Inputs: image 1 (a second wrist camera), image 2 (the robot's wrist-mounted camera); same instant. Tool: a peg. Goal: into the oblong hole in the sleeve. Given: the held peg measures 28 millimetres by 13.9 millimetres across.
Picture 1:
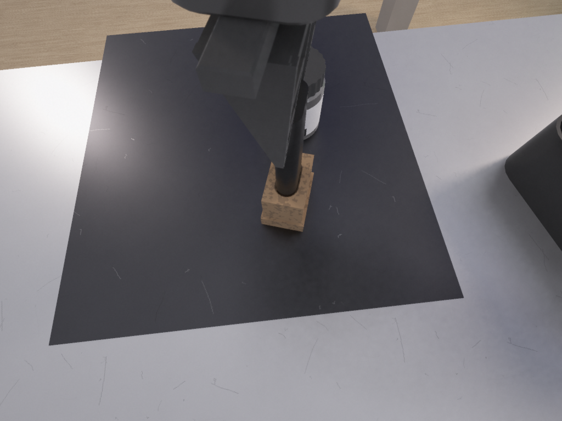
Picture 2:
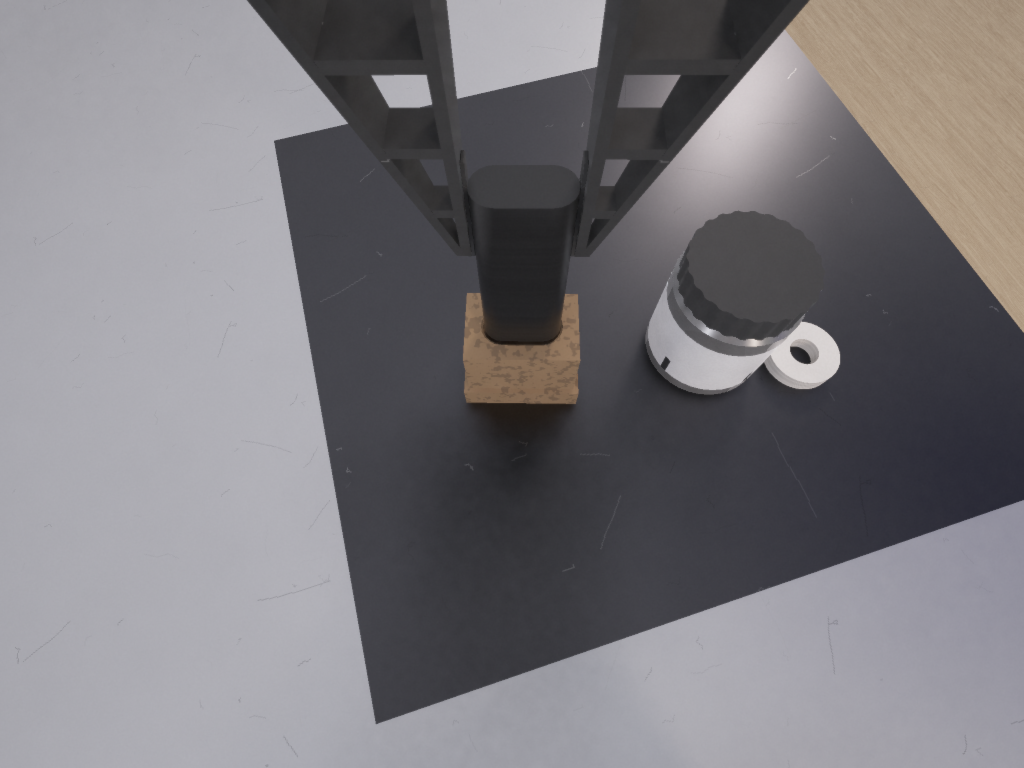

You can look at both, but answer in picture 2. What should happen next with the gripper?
It's lined up and straight, so slide it straight in.
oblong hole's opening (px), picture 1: (288, 177)
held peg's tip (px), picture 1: (288, 176)
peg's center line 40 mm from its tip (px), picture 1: (289, 139)
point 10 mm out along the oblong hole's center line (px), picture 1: (288, 169)
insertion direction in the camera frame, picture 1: [0.02, 0.39, 0.92]
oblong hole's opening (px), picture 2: (521, 325)
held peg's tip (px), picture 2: (522, 324)
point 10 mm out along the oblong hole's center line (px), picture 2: (522, 311)
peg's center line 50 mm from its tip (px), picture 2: (523, 235)
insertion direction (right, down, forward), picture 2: [0.02, 0.39, 0.92]
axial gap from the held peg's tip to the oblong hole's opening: 1 mm
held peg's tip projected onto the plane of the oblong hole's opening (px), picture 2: (522, 325)
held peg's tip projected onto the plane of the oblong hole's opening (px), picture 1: (288, 177)
